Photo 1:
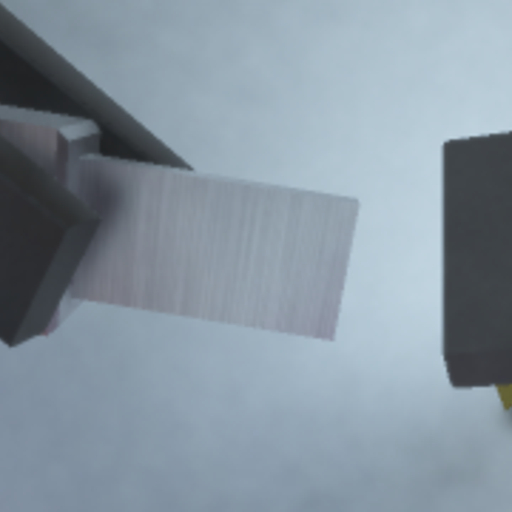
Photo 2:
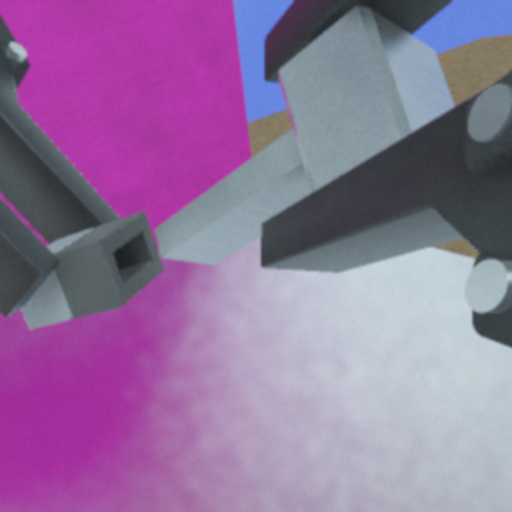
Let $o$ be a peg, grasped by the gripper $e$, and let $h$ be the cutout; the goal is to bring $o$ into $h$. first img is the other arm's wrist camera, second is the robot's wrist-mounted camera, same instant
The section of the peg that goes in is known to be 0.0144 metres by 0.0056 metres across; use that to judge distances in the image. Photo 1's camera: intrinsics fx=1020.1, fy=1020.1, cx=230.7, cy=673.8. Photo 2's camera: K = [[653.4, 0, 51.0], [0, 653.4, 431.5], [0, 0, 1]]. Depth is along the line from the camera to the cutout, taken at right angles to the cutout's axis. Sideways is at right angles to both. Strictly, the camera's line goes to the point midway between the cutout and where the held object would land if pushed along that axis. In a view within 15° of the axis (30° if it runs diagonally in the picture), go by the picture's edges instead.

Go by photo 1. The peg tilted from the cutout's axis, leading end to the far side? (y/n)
yes
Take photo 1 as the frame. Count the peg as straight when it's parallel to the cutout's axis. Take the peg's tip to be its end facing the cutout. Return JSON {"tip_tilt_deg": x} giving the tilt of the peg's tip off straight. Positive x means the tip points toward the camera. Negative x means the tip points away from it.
{"tip_tilt_deg": -13}
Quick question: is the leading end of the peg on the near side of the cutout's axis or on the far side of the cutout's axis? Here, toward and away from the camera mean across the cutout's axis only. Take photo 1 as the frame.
far side
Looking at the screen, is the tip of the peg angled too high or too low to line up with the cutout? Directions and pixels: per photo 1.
Too low
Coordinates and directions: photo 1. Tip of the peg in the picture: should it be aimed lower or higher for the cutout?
higher
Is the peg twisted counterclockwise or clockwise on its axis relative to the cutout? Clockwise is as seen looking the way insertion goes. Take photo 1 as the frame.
clockwise
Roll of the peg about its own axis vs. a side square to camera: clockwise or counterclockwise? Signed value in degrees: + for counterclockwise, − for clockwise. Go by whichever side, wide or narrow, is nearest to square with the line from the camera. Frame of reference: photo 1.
-8
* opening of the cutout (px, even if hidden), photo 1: (446, 272)
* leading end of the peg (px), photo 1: (345, 270)
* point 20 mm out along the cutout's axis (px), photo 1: (268, 291)
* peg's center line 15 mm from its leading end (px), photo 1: (214, 248)
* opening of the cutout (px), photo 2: (134, 256)
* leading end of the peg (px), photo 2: (185, 247)
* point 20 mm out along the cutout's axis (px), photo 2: (231, 228)
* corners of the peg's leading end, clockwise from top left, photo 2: (154, 229), (206, 238), (213, 265), (161, 257)
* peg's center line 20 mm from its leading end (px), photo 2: (274, 188)
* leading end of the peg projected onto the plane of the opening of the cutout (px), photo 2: (132, 262)
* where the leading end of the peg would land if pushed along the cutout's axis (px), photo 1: (447, 259)
